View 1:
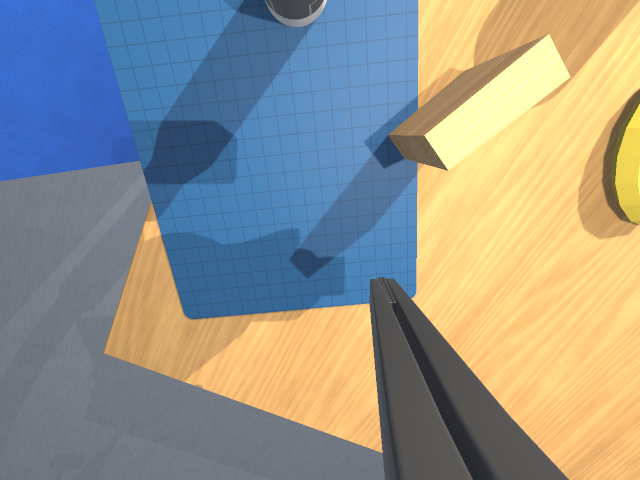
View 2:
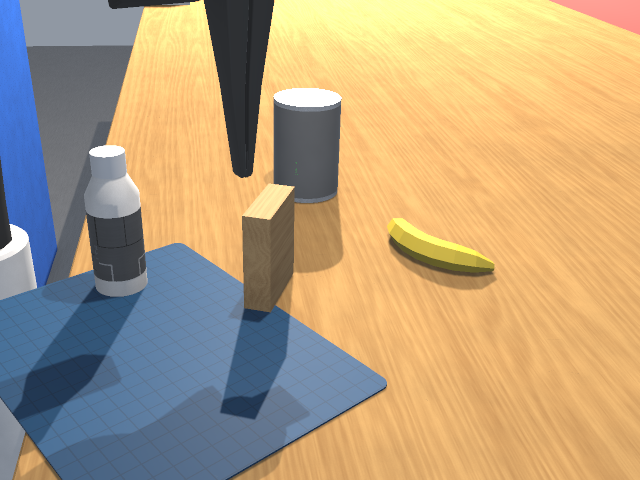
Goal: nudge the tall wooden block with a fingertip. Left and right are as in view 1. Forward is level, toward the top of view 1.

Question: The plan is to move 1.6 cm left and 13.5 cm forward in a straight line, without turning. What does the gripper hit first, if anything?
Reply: Nothing
